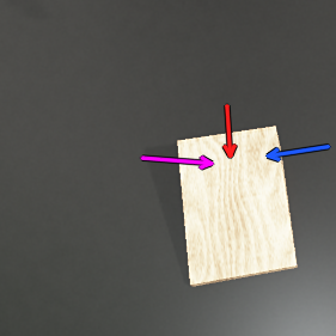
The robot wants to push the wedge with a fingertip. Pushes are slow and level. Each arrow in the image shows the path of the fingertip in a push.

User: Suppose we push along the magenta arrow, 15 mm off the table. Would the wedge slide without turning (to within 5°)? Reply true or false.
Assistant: false
